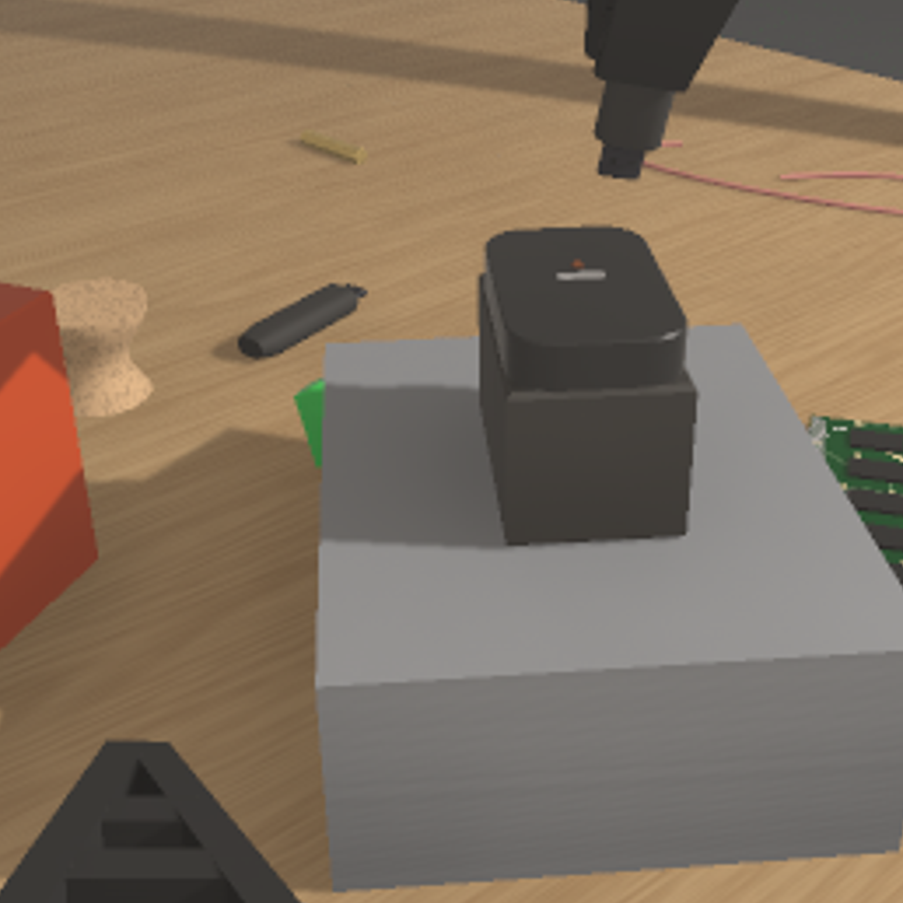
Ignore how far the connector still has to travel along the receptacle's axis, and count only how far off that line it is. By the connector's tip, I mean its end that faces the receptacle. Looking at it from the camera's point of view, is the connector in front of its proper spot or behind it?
behind

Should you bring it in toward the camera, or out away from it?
In toward the camera

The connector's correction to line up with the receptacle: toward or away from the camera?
Toward

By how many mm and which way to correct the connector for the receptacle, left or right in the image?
6 mm left

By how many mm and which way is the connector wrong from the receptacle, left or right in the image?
6 mm right

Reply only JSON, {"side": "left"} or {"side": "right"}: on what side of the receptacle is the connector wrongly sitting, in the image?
{"side": "right"}

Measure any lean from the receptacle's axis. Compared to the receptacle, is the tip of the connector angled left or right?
Left.

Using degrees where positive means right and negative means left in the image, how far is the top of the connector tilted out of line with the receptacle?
11°
